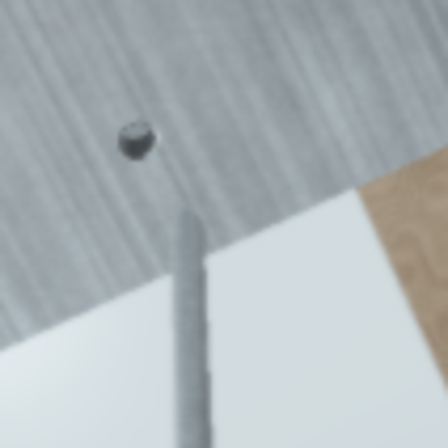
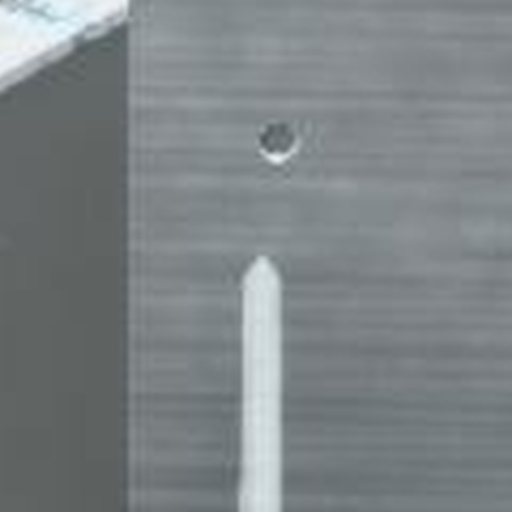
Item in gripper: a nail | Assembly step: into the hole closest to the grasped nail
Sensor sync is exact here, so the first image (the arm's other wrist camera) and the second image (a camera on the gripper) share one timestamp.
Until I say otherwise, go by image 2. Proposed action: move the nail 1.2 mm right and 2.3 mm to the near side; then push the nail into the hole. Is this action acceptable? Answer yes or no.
No. Swing the nail's back end 5° to the far side, pivoting on its tip. Then make that move, and guide it straight in.
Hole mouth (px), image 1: (138, 140)
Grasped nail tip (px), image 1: (186, 207)
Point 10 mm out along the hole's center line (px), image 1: (148, 188)
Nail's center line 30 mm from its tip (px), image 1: (192, 400)
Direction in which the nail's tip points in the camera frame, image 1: [-0.01, -0.47, 0.88]
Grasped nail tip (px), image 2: (262, 258)
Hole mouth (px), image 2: (277, 141)
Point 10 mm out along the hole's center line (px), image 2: (277, 205)
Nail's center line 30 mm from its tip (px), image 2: (259, 458)
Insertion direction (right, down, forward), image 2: [0.00, -0.56, 0.83]
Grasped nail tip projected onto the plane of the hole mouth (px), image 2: (262, 167)
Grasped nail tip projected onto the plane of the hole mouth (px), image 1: (170, 140)
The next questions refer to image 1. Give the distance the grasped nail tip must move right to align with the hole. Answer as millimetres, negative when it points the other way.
-2.5
